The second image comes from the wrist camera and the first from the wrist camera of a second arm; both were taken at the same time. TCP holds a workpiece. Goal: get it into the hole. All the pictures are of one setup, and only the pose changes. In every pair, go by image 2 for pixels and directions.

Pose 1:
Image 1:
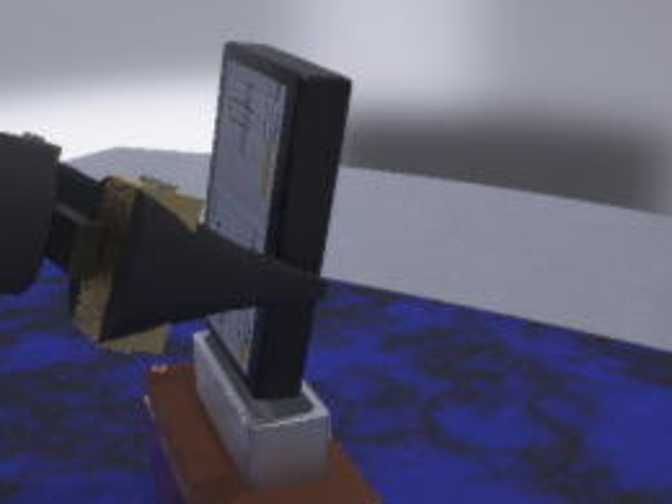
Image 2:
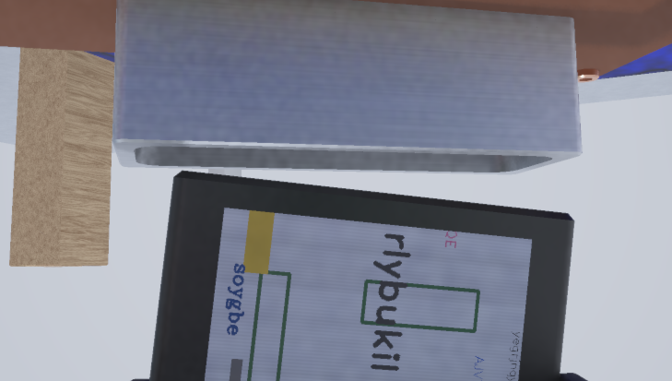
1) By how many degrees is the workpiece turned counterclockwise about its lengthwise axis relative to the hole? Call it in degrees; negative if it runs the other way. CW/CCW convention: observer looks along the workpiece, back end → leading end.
3
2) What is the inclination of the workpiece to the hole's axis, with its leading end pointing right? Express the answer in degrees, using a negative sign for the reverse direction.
7
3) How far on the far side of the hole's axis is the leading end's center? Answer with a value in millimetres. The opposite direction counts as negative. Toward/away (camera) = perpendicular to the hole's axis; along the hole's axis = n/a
-1.2
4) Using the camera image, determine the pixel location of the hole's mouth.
[347, 161]
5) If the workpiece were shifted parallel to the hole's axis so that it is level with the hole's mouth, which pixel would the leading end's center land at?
[375, 159]

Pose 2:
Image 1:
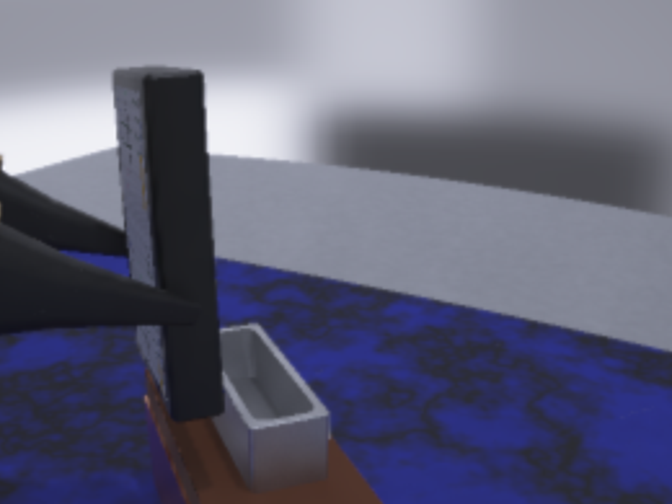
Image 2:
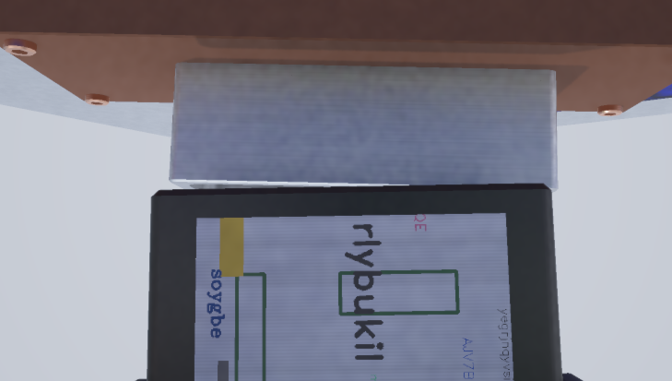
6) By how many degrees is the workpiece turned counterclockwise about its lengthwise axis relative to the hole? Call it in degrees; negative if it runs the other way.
1
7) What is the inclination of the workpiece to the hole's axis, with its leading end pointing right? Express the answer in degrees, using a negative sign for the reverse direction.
-2
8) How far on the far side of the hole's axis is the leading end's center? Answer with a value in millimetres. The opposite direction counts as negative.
-27.3
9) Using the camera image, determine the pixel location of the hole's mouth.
[361, 193]
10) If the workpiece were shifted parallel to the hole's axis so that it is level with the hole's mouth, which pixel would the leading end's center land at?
[350, 175]

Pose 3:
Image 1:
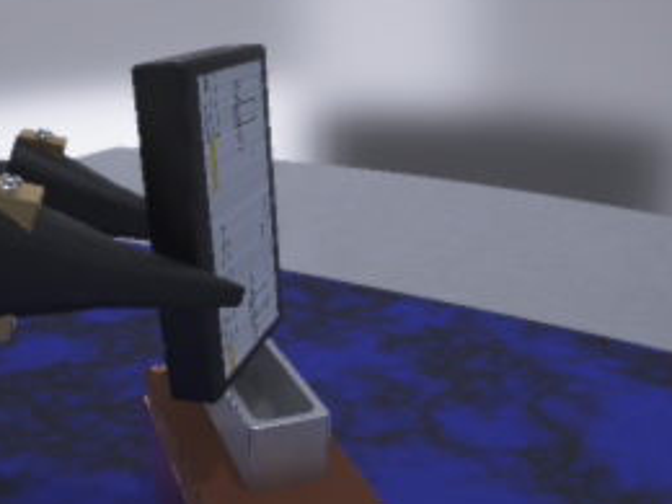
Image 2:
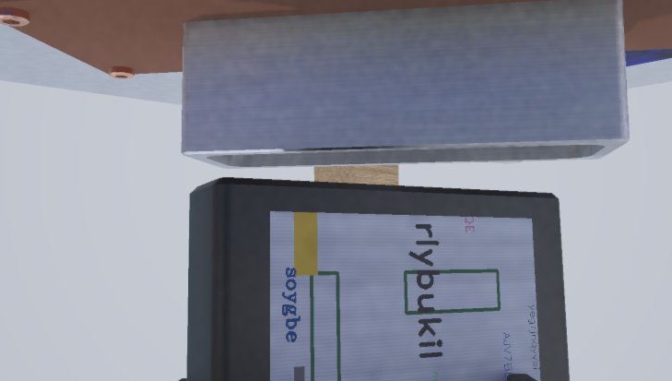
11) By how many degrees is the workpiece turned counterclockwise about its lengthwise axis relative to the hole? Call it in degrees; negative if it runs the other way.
-36
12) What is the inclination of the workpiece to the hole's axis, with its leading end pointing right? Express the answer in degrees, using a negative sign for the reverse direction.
0
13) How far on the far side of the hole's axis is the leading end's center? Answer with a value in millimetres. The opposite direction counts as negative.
-7.8
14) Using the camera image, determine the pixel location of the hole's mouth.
[400, 157]
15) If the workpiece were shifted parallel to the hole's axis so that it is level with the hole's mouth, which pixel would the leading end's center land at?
[386, 152]

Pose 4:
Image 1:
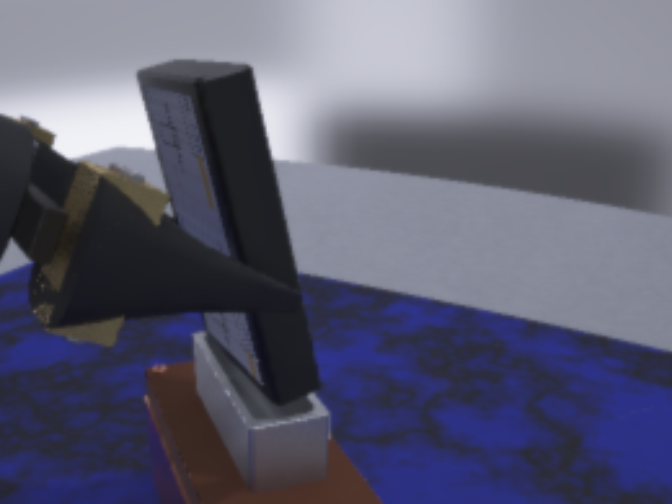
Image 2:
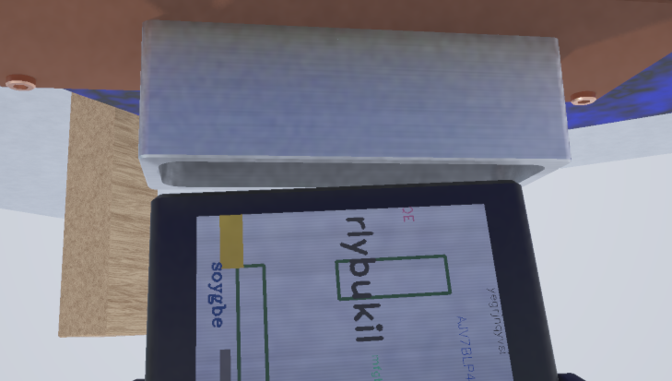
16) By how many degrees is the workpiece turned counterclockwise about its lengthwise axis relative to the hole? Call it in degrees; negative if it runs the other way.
5
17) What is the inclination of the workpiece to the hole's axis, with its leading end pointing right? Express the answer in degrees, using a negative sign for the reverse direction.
-2
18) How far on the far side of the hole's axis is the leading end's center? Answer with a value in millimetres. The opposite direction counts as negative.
0.5
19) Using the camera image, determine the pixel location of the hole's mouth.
[353, 176]
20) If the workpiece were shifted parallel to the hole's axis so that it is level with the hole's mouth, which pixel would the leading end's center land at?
[337, 177]

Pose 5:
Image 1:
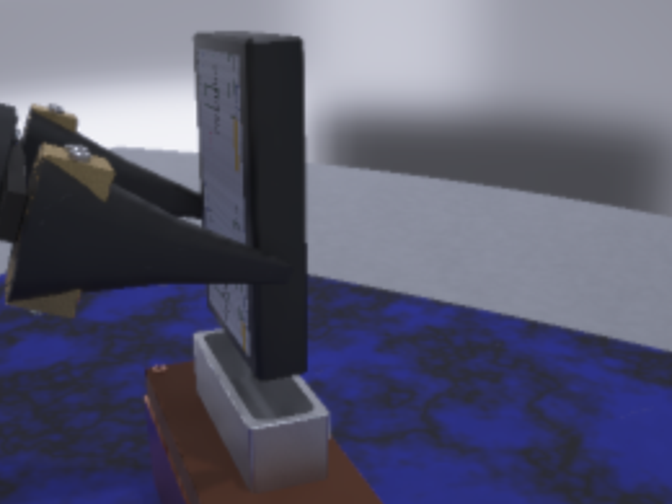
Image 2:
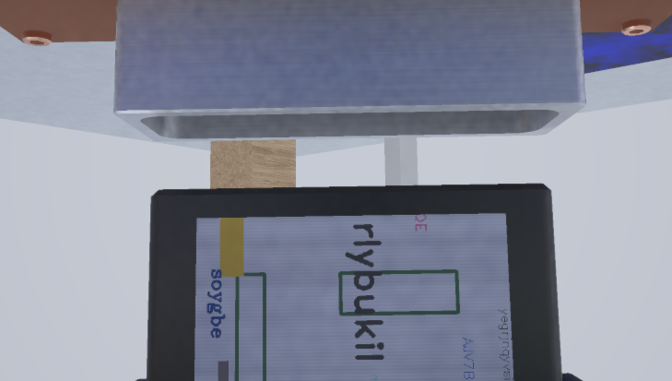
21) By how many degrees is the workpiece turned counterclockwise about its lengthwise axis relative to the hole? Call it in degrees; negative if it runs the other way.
0
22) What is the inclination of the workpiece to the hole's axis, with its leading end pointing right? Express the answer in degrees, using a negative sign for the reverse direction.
0
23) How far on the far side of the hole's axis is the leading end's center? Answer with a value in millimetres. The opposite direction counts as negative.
0.0
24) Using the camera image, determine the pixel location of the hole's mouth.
[349, 125]
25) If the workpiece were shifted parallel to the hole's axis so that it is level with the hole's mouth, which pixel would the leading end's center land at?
[349, 125]

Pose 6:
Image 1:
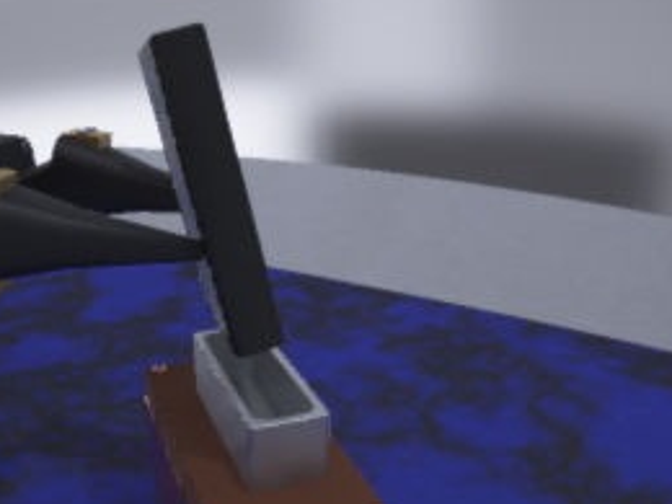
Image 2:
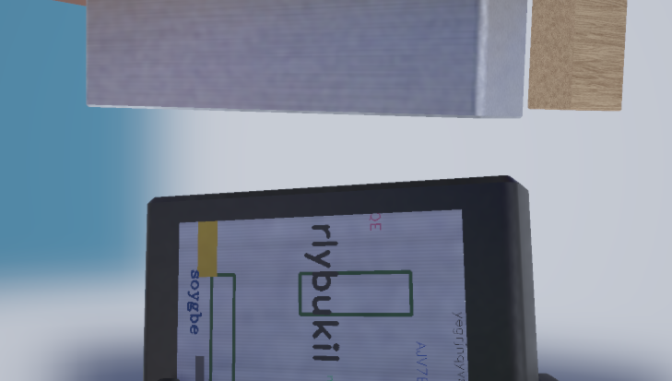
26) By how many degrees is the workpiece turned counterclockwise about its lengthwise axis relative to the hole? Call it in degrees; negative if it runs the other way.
-5
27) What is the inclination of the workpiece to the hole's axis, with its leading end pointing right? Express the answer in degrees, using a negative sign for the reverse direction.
-2
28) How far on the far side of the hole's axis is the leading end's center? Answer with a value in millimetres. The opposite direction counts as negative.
-4.8
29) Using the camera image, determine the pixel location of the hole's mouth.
[294, 112]
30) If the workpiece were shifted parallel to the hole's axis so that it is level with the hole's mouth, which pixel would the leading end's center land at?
[330, 113]
